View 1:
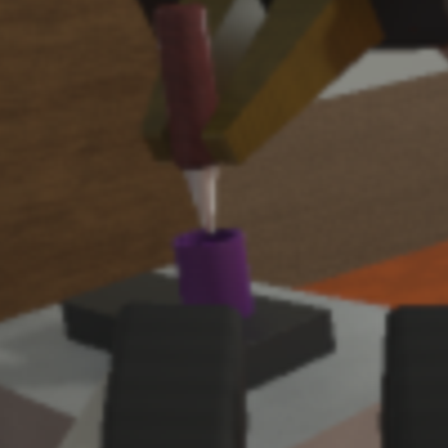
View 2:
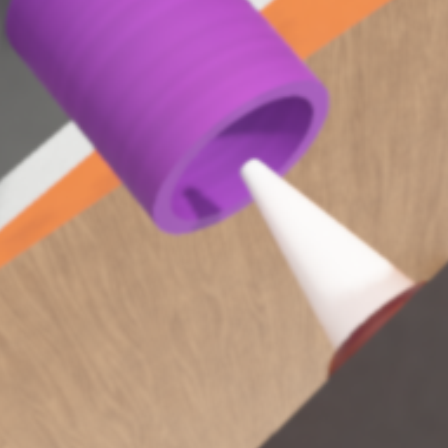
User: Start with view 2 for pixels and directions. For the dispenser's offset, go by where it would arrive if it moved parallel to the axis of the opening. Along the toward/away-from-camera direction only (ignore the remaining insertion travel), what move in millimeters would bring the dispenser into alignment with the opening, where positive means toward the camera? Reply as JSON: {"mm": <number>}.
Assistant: {"mm": -1}
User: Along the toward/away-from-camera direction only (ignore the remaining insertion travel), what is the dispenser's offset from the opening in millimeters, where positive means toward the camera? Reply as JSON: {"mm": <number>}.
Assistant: {"mm": 1}
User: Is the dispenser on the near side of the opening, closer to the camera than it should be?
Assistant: Yes
